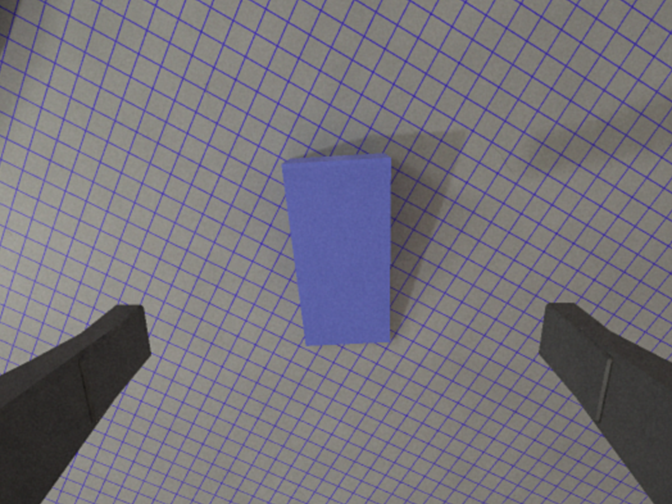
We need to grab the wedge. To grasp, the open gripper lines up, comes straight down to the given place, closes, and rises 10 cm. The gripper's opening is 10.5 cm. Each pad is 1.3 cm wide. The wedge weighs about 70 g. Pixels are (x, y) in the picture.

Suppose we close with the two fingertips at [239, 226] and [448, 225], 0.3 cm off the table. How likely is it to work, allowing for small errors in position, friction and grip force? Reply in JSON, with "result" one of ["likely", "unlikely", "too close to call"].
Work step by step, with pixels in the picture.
Way in: clear.
The fingers overlap it by 2.1 cm from their tips.
Width at the pads: 4.5 cm
Once gripped, the pads press on it head-on.
Weight: about 70 g
Center of mass: [341, 233], 0.2 cm horizontally from the middle of where it's gripped
The pads can hold that.
Answer: {"result": "likely"}
